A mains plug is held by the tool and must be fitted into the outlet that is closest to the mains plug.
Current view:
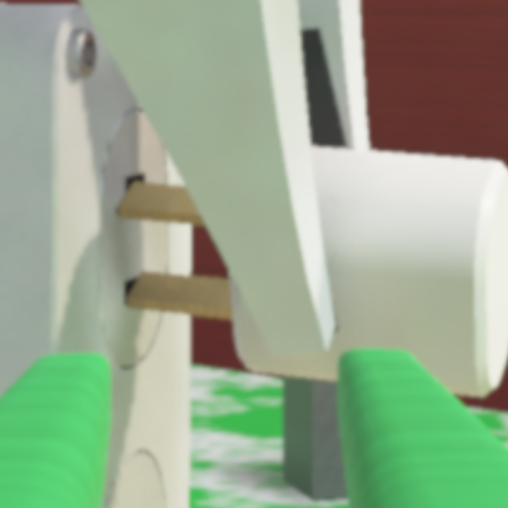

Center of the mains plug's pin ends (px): (128, 244)
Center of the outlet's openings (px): (135, 238)
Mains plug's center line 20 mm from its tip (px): (287, 259)
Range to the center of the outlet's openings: 26.5 cm
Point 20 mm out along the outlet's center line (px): (291, 243)
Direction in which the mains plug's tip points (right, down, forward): [-0.96, -0.07, 0.27]
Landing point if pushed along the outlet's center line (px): (124, 244)
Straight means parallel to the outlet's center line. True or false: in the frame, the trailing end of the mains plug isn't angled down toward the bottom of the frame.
False
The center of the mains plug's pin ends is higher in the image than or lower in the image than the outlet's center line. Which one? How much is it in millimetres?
0.9 mm lower
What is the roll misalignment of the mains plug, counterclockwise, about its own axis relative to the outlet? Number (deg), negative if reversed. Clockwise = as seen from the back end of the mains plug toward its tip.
25
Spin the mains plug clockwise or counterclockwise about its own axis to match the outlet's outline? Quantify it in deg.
25° clockwise
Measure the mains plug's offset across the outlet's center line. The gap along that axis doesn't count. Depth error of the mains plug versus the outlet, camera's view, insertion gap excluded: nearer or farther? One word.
nearer
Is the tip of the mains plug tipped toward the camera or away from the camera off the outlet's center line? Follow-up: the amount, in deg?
0°
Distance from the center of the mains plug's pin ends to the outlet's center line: 4.0 mm
